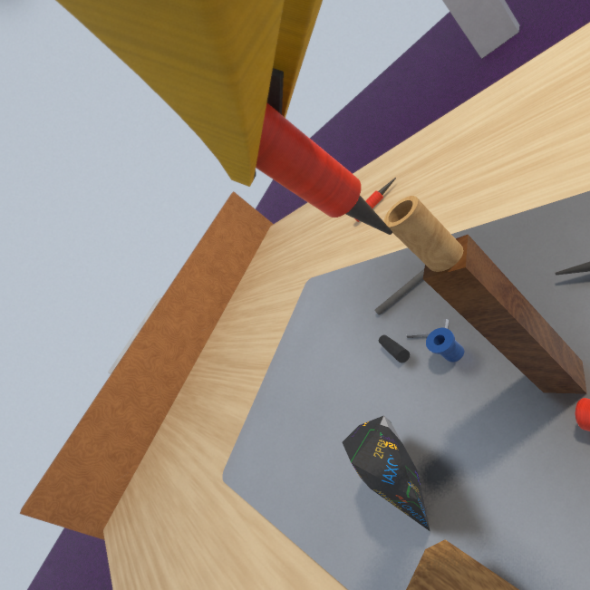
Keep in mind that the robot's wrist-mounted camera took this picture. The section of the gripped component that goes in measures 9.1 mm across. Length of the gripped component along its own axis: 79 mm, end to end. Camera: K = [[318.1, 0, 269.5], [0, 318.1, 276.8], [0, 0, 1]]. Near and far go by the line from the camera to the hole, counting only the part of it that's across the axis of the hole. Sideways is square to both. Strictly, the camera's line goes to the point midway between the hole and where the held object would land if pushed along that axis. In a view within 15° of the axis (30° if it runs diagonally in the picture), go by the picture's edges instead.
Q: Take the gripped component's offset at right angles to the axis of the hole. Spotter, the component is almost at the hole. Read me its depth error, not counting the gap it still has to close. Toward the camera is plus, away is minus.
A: +8 mm
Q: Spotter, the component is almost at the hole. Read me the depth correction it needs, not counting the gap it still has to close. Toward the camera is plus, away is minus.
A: -8 mm
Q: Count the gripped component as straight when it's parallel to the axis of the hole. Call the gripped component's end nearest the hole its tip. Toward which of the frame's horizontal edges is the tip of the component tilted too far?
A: Toward the top edge
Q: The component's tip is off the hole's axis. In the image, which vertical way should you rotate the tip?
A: Down
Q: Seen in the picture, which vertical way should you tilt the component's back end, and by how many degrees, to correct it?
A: Up, 4°
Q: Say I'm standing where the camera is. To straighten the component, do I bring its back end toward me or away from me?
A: Away
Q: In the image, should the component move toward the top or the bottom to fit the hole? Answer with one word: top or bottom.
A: top
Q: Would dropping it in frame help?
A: No
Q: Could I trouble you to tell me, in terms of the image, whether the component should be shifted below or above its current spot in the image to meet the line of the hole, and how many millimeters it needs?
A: Above, 8 mm
